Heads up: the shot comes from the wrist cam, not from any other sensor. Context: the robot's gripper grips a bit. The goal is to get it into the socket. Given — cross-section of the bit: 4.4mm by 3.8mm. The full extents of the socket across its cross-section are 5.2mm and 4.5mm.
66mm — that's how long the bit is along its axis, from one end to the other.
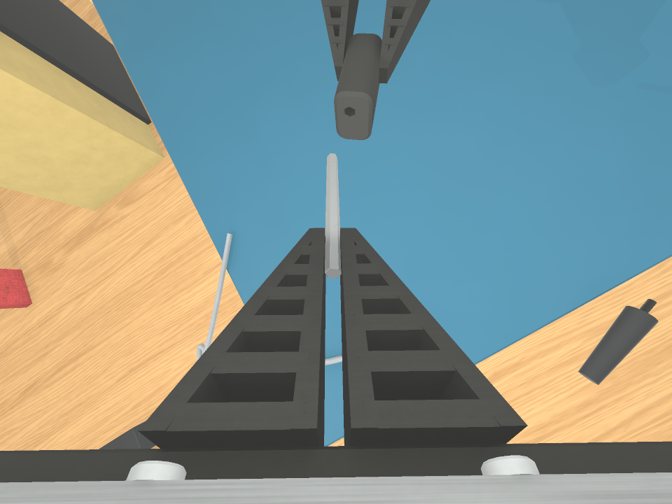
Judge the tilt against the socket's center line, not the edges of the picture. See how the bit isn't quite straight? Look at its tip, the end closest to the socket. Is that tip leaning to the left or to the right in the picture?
Left
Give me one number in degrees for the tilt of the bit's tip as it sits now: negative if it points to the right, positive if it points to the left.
+6°
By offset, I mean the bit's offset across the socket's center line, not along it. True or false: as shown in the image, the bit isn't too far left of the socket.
False
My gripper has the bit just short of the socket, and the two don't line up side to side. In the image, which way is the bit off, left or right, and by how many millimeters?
Left, 3 mm
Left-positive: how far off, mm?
3 mm
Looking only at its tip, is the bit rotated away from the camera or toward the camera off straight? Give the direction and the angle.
Away from the camera, 24°
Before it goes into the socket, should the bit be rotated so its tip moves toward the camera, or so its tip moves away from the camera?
It should be rotated so its tip moves toward the camera.
